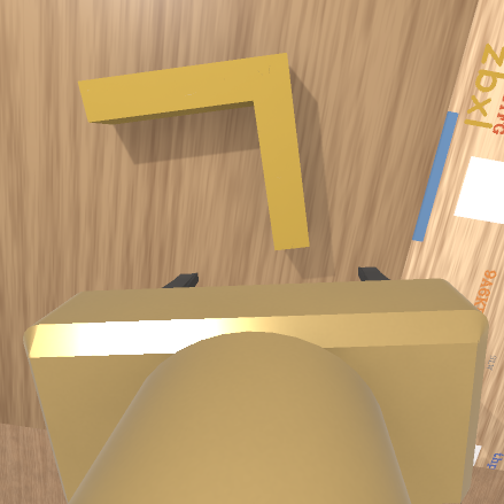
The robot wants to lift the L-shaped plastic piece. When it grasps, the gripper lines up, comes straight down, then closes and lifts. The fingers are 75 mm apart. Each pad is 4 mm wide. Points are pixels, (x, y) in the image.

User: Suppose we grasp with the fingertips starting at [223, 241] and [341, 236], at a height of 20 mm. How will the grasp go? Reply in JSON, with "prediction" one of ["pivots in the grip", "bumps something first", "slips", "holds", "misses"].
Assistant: {"prediction": "holds"}
